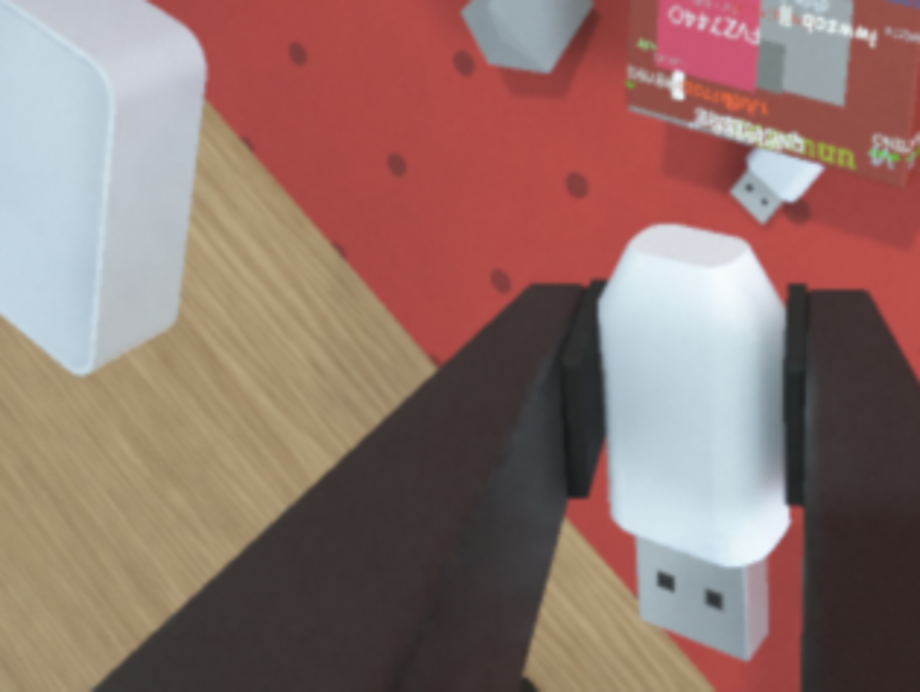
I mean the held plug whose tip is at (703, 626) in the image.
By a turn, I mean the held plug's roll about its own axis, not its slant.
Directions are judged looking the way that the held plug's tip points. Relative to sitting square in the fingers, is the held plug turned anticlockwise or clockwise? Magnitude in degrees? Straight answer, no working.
Clockwise, 25.0°
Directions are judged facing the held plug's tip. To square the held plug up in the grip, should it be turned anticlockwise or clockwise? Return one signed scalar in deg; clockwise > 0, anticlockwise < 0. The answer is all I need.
25.0
